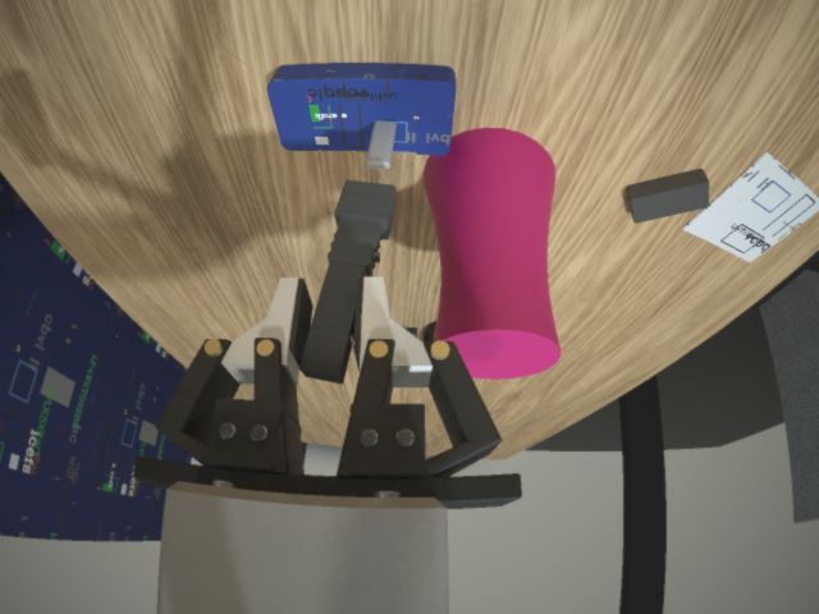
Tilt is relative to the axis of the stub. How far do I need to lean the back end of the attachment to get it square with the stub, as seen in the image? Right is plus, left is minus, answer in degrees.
5°
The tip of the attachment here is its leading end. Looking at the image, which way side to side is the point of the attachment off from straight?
Right
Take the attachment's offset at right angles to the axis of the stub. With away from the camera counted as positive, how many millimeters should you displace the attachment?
1.4 mm
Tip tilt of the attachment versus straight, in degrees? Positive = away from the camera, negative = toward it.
-5°
